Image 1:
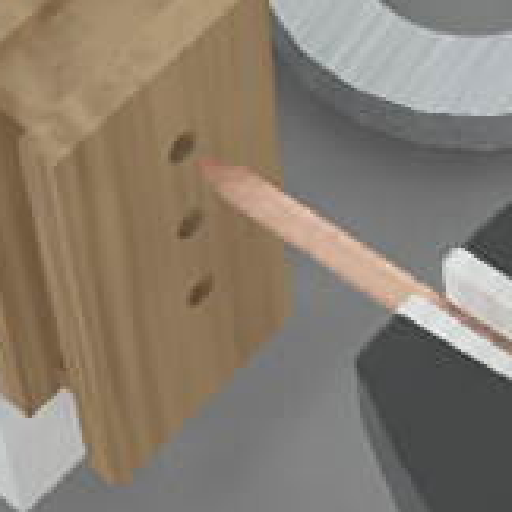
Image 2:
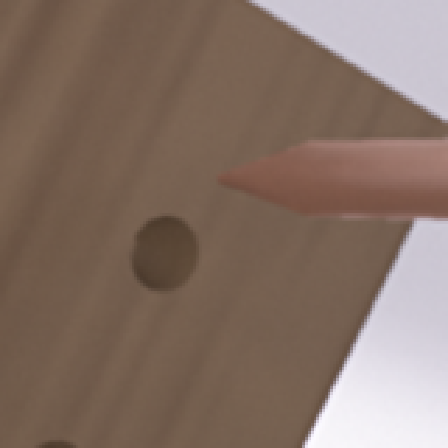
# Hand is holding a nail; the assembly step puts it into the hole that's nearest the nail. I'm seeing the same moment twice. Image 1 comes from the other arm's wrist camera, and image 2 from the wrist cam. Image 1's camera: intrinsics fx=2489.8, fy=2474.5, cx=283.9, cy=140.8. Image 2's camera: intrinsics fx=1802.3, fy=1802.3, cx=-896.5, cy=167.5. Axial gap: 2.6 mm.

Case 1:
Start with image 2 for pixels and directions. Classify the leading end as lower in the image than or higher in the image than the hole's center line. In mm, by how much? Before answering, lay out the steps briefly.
Leading end at (221, 178), hole at (164, 254)
Gap along the axis ≈ 2.6 mm
Pushed straight in, it lands at (168, 174)
Its miss has a component of 79.9 px up in the image
Scale that way ≈ 25.51 px/mm
Offset = 79.9 / 25.51 = 3.1 mm
Final answer: Higher, 3.1 mm
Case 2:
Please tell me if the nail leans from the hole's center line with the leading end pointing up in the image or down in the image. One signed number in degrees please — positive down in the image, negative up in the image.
+4
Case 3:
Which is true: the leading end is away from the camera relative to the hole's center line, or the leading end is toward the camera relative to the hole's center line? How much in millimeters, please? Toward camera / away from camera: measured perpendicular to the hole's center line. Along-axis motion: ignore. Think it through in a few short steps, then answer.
Image 2: leading end at (221, 178), hole at (164, 254)
Image 1: leading end at (194, 156), hole at (183, 146)
Let g be the gap along the axis, d the offset away from image 2's camera, and s the offset downward in image 2
s ≈ -3.1 mm
In image 2 it looks 1.4 mm out along the axis: 0.66 g + 0.75 d + 0.02 s = 1.4
In image 1 it looks 1.0 mm out along the axis: 0.9 g + 0.03 d + 0.43 s = 1.0
Solving: g = 2.6 mm, d = -0.3 mm
Final answer: Toward, 0.3 mm
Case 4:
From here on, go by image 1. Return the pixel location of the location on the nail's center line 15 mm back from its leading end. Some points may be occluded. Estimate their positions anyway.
(357, 264)
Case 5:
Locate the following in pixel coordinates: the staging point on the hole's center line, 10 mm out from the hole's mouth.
(288, 221)
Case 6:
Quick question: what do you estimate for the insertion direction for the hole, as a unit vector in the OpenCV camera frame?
[-0.75, -0.53, 0.40]
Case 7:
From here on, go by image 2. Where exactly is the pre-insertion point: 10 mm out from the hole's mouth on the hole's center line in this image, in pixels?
(388, 285)
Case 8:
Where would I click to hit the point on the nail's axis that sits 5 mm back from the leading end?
(337, 179)
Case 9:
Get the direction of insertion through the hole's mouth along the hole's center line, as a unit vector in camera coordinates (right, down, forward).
[-0.18, -0.06, 0.98]
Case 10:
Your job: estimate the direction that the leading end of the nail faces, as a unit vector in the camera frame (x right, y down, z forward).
[-0.21, 0.00, 0.98]
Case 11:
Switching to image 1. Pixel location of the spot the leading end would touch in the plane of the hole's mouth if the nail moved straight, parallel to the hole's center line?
(166, 136)
